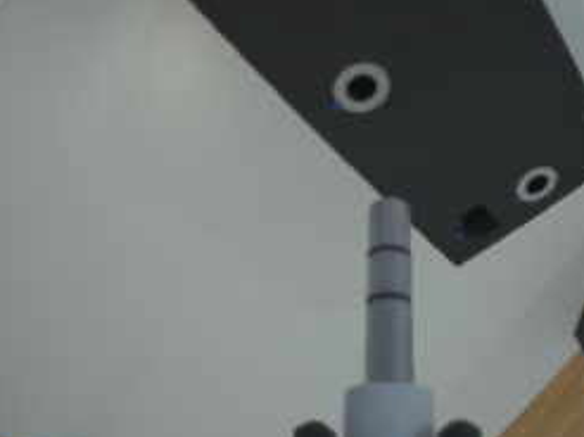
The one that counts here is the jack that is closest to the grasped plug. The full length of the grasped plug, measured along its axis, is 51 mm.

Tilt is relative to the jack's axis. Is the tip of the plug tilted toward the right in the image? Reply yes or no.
yes

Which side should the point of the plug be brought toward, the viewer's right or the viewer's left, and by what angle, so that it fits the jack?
The viewer's left, 16°

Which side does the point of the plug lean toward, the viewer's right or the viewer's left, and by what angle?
The viewer's right, 16°

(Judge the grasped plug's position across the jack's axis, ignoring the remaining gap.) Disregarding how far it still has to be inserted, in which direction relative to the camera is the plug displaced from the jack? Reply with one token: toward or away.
toward

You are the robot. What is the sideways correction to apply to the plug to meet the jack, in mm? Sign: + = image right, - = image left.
+2.5 mm

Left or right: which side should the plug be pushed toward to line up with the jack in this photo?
right

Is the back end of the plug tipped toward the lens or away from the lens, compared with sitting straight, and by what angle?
Away from the lens, 8°

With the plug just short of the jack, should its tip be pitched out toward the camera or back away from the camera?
Back away from the camera
